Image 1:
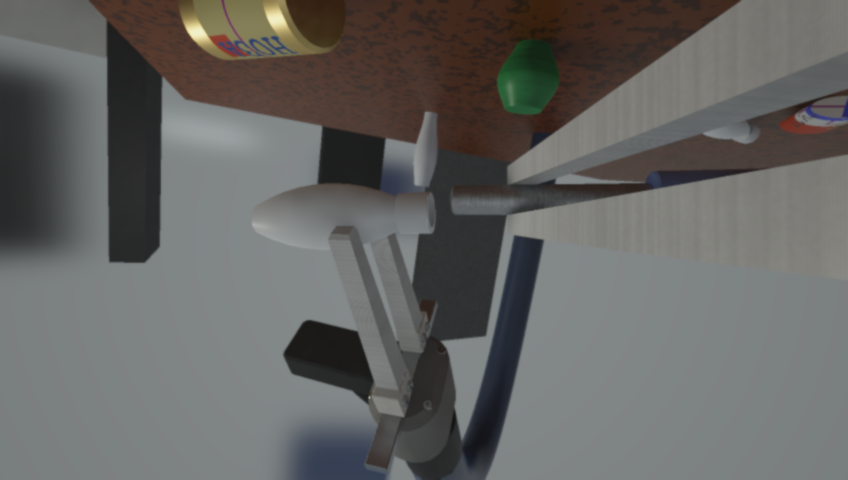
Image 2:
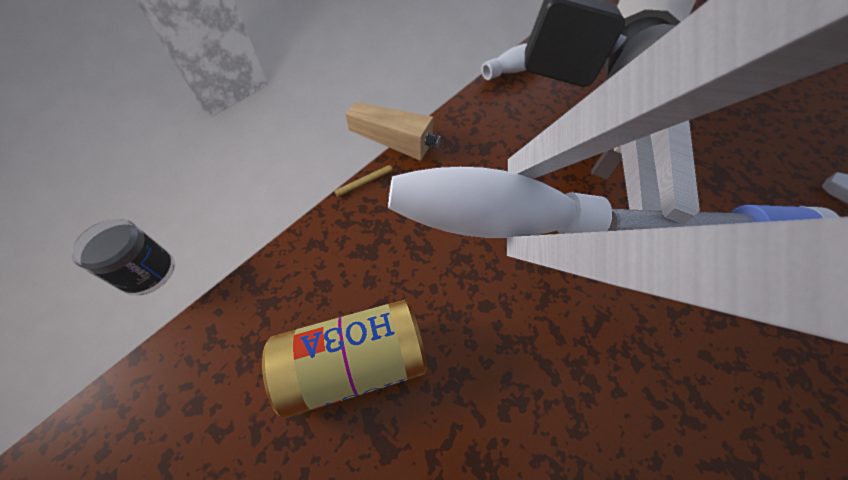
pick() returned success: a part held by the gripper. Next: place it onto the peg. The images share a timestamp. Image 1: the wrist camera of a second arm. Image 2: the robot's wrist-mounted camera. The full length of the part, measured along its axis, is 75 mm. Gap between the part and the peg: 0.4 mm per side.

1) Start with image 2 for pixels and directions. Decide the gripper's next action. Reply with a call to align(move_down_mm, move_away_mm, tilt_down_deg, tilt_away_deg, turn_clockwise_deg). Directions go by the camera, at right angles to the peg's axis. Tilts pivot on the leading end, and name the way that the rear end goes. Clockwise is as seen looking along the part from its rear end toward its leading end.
align(1.4, 4.8, 5, -1, 0)
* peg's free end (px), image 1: [453, 199]
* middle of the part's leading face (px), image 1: [431, 212]
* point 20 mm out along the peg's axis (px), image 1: [401, 200]
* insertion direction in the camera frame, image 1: [0.96, 0.03, -0.29]
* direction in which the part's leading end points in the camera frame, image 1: [0.97, -0.02, -0.22]
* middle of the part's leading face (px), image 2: [597, 218]
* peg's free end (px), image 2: [609, 222]
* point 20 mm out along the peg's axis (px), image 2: [560, 221]
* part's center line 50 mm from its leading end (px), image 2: [464, 201]
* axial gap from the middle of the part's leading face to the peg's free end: 8.6 mm
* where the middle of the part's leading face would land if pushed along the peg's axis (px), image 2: [618, 218]
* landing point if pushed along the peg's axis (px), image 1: [454, 212]
